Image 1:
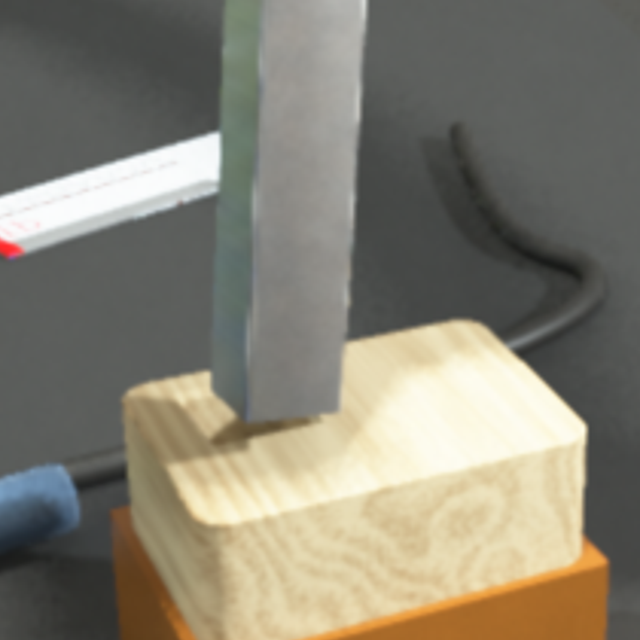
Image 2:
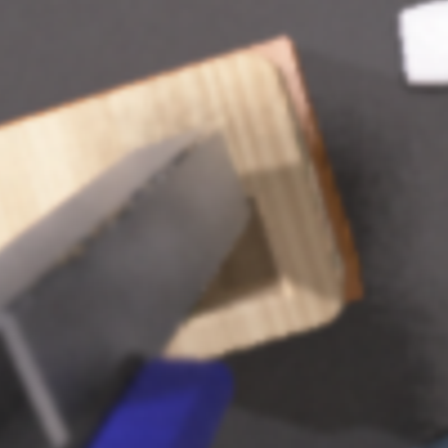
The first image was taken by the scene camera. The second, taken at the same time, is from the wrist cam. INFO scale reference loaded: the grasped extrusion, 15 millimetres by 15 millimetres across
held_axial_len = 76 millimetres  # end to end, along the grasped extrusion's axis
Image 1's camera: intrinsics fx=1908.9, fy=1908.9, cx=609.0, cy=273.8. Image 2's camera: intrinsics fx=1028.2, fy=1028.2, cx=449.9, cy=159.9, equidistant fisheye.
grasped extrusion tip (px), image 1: [275, 400]
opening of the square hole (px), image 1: [248, 407]
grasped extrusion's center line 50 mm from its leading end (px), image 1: [292, 58]
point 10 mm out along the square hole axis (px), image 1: [245, 349]
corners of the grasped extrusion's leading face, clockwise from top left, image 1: [207, 388], [304, 378], [344, 412], [245, 423]
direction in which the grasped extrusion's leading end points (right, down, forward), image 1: [-0.09, 0.96, 0.27]
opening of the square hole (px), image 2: [221, 260]
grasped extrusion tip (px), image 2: [188, 185]
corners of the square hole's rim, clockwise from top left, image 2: [158, 225], [254, 197], [284, 294], [189, 321]
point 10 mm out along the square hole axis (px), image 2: [213, 271]
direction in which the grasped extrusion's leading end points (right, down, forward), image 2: [-0.02, -0.21, 0.98]
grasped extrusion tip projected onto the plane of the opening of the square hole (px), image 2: [195, 181]
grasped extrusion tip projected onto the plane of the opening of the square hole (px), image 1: [277, 446]
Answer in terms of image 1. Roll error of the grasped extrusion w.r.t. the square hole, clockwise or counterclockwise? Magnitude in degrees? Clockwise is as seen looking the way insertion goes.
counterclockwise, 2°
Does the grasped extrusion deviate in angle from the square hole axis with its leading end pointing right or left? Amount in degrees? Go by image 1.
left, 5°
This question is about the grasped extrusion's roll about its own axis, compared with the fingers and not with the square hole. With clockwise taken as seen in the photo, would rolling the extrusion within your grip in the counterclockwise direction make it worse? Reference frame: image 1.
Yes
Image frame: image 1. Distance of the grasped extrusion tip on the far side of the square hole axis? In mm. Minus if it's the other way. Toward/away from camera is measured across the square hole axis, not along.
-11.9
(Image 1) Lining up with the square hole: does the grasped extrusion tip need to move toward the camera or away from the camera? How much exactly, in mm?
away, 11.9 mm
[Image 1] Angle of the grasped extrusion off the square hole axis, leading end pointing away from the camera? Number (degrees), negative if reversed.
-9
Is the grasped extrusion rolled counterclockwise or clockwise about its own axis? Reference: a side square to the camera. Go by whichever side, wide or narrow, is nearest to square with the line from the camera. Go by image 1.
counterclockwise
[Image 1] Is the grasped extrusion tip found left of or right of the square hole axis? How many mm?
right, 4.0 mm
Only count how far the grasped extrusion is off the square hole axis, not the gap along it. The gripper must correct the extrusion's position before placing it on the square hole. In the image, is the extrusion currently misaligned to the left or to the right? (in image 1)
To the right
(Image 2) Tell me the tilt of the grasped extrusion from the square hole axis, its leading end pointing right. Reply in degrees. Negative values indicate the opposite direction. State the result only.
5
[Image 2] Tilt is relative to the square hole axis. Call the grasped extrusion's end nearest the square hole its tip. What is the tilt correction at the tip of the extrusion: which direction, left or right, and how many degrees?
Left, 5°
